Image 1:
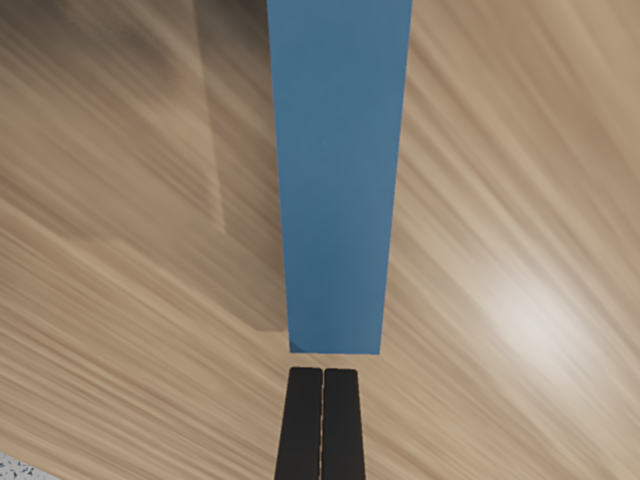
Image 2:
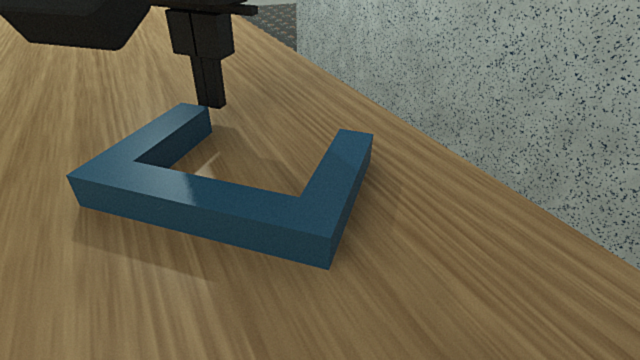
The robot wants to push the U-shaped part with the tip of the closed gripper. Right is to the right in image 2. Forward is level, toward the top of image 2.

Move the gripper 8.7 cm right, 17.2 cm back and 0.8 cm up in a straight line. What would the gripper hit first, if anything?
The U-shaped part
